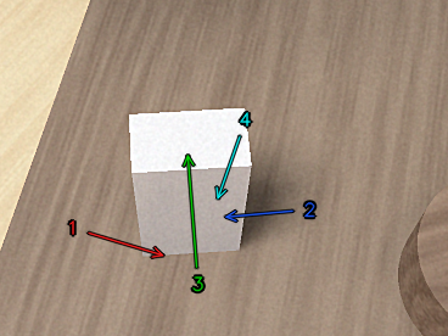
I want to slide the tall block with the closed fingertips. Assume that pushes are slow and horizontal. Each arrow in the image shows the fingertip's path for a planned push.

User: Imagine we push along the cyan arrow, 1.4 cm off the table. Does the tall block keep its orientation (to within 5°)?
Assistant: No.
